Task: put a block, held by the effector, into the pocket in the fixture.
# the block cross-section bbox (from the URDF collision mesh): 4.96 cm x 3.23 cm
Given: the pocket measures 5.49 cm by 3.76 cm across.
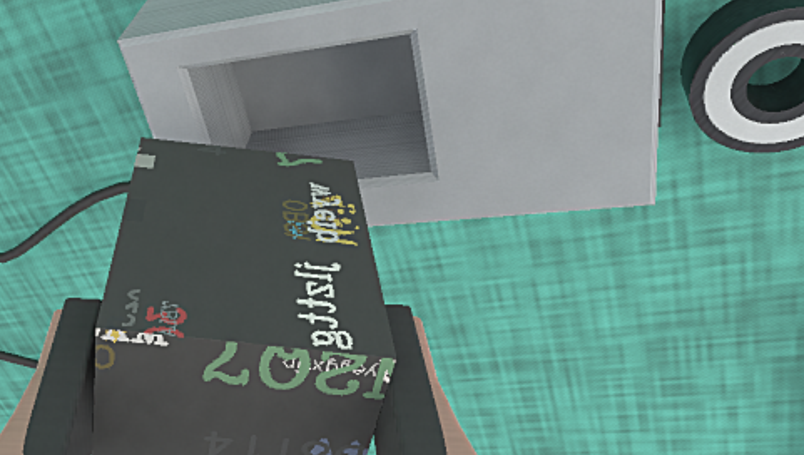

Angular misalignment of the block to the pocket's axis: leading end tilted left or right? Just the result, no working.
left

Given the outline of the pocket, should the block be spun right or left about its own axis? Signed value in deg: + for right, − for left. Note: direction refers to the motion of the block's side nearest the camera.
-22

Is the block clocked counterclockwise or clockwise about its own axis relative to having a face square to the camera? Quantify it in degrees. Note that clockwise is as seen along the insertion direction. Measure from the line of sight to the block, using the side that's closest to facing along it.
clockwise, 6°

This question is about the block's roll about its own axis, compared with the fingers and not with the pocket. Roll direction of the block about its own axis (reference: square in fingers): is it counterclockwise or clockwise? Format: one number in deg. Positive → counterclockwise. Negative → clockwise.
-6

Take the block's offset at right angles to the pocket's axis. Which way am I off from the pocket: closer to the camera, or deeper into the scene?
Deeper into the scene.

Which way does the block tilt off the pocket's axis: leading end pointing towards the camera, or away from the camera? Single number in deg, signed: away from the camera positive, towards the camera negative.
9

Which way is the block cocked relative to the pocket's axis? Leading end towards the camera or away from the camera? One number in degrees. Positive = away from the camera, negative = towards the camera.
9

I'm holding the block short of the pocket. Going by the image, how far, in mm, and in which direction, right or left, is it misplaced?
9.4 mm, left

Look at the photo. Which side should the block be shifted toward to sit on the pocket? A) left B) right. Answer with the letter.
B

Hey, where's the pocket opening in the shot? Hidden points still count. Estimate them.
(308, 124)

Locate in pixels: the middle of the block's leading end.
(239, 208)

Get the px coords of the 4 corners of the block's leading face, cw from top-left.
(141, 136), (353, 160), (328, 272), (134, 252)

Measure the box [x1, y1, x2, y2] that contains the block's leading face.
[134, 136, 353, 272]

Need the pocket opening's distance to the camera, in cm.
21.2 cm

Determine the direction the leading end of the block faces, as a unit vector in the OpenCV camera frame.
[0.03, -0.57, 0.82]

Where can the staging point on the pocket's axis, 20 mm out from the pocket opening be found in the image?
(294, 169)

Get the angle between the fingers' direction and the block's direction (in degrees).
0°

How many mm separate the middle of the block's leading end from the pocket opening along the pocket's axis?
21.7 mm

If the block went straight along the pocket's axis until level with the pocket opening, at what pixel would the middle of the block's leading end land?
(257, 159)
